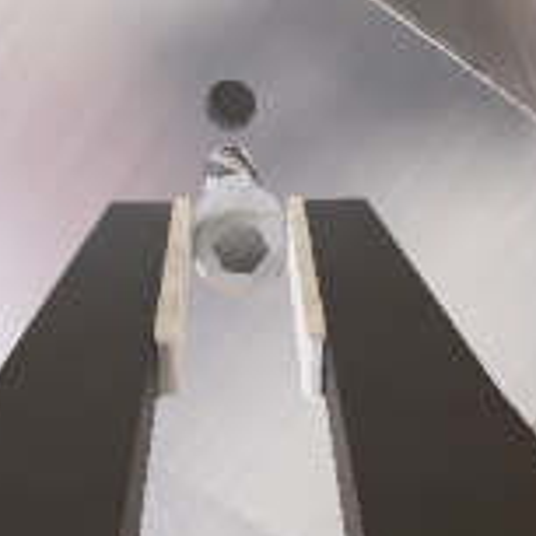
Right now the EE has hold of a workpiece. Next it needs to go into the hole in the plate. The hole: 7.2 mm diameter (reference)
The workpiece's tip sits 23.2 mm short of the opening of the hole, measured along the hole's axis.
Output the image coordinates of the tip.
[228, 169]

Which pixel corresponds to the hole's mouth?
[230, 105]

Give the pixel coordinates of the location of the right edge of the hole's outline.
[256, 106]

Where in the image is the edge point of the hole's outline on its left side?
[204, 104]

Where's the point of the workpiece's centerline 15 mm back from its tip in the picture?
[235, 212]

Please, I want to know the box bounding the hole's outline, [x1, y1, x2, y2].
[204, 79, 256, 130]

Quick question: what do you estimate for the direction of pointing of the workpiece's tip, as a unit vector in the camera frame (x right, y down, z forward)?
[-0.04, -0.30, 0.95]

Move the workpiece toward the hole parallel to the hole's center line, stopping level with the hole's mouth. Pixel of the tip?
[249, 130]

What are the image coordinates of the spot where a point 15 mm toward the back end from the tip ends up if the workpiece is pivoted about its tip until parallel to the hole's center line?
[210, 203]

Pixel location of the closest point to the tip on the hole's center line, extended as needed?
[205, 139]

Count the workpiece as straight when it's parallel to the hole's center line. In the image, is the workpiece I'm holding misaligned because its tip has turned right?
No

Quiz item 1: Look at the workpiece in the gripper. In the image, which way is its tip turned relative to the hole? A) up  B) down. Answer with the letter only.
A

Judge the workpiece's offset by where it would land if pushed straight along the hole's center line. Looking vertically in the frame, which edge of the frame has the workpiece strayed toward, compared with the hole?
The bottom edge

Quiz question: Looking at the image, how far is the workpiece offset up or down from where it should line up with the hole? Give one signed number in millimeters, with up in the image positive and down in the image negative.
-3 mm

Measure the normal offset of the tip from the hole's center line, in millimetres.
4
